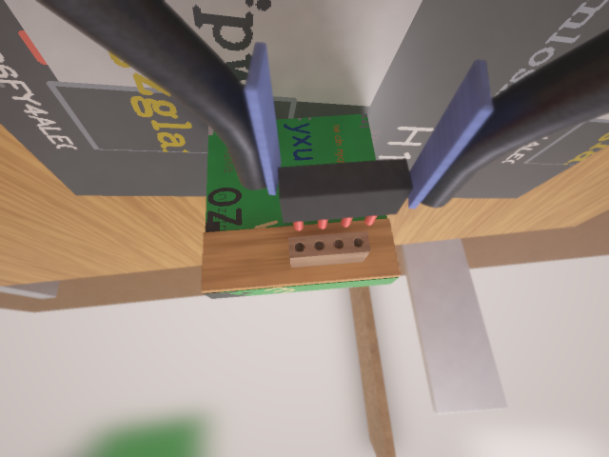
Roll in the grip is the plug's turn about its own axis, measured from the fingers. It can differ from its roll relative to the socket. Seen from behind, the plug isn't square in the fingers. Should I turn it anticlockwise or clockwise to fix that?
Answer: clockwise

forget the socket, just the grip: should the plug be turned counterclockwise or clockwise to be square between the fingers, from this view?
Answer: clockwise
